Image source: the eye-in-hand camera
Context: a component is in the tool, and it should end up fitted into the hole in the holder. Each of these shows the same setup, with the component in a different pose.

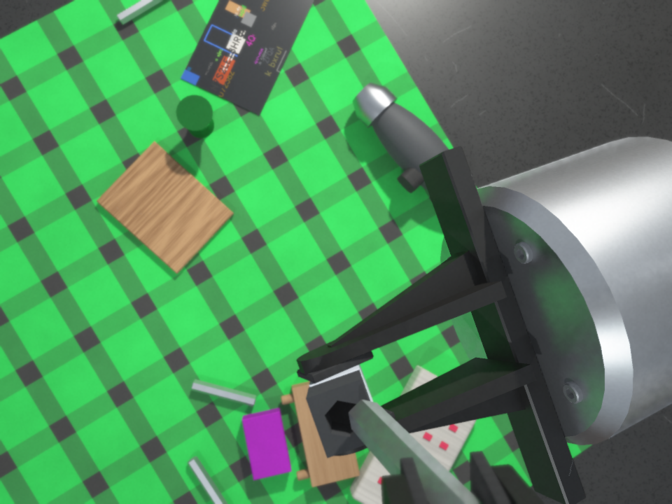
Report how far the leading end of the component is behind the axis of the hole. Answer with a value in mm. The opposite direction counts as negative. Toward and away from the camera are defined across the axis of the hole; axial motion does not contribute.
-1.2

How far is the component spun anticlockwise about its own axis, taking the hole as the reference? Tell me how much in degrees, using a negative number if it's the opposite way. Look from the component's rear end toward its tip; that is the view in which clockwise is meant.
-7

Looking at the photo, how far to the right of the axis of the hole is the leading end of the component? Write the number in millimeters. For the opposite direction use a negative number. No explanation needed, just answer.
3.9

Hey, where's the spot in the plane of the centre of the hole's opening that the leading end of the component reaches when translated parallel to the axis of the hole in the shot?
(363, 411)

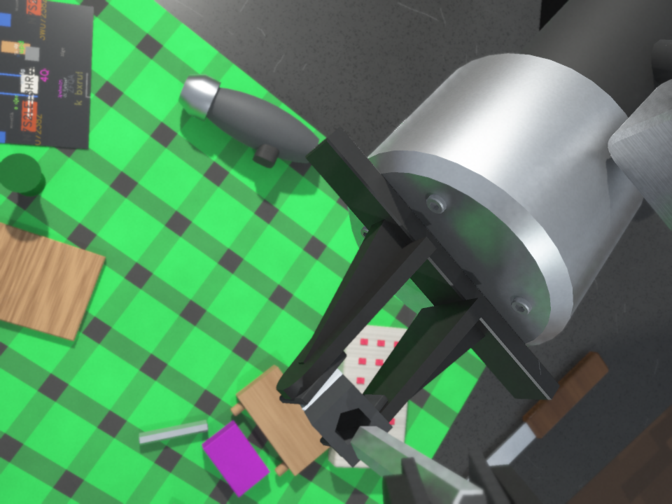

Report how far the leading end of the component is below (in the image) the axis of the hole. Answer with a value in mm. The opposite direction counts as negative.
1.7

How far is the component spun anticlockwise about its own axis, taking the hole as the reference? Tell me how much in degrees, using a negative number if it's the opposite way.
-18

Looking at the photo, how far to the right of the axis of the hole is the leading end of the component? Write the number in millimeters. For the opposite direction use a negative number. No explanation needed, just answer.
1.5

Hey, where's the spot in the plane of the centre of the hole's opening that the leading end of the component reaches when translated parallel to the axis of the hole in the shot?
(360, 433)
